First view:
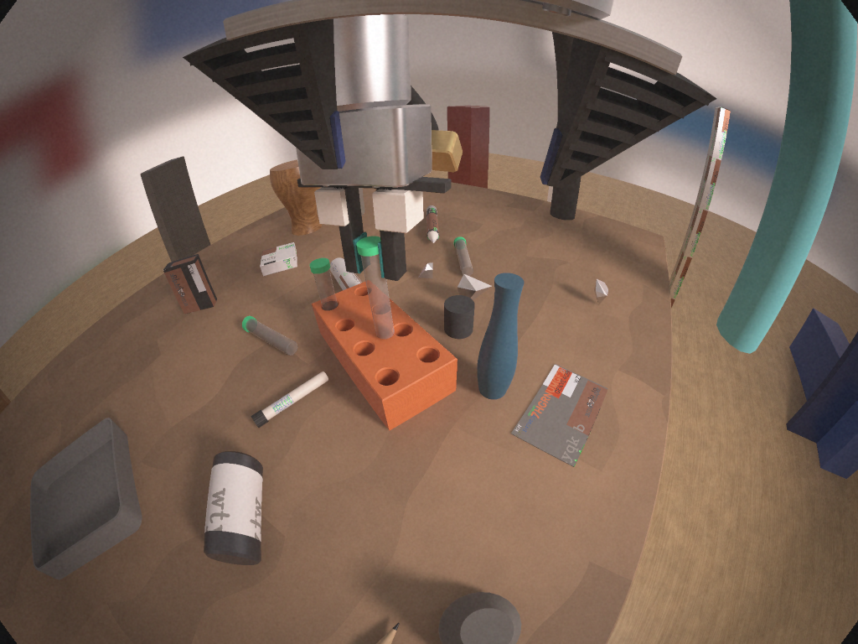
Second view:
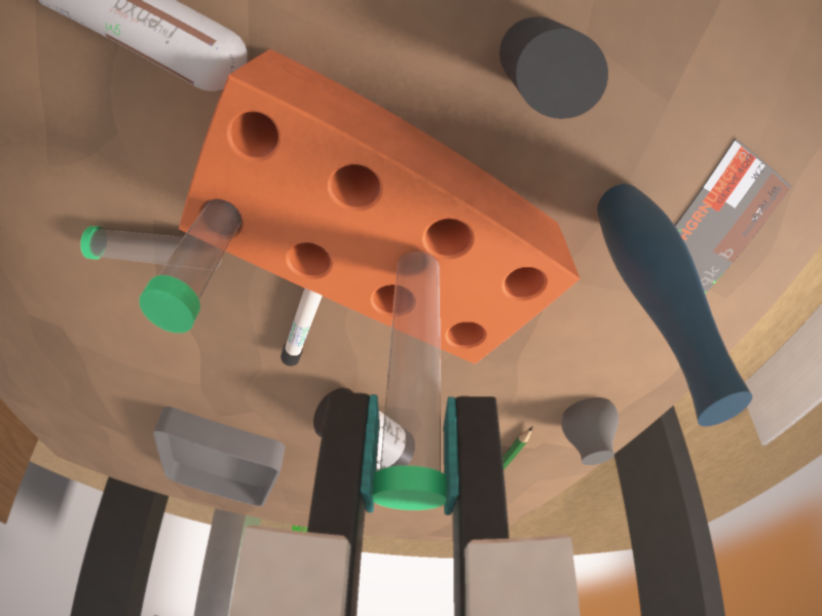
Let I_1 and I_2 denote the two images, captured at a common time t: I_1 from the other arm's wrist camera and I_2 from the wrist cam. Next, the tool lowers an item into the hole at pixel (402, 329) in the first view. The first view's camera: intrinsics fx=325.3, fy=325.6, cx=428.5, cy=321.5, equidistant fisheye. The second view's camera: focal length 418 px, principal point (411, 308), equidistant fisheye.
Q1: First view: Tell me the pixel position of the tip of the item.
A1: (385, 333)
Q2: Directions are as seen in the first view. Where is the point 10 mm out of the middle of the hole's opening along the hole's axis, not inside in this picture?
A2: (401, 319)
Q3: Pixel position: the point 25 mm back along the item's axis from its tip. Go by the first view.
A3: (381, 308)
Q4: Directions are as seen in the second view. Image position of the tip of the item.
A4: (418, 265)
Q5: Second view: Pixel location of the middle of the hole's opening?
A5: (448, 239)
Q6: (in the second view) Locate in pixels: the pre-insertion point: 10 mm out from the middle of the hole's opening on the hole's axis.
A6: (449, 257)
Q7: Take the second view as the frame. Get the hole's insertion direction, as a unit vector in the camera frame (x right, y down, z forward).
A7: [0.03, -0.72, 0.70]
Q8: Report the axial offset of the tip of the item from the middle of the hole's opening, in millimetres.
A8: 2
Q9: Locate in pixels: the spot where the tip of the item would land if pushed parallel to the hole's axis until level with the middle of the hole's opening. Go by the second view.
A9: (418, 262)
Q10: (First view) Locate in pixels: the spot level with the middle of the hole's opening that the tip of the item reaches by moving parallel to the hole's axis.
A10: (385, 334)
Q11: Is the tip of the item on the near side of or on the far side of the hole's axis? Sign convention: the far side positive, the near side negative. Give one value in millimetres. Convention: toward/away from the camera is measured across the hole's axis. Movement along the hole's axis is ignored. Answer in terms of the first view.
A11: -4
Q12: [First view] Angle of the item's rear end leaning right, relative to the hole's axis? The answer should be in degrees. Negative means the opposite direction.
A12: -1.0
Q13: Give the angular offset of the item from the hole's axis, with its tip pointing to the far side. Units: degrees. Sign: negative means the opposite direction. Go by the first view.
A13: 1.2
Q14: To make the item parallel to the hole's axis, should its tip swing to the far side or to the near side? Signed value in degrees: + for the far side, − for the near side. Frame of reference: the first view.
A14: -1.2
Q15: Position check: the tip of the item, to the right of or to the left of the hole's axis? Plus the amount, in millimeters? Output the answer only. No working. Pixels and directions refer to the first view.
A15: 14 mm left
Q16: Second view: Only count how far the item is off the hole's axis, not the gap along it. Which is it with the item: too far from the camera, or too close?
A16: Too far from the camera, 10 mm.
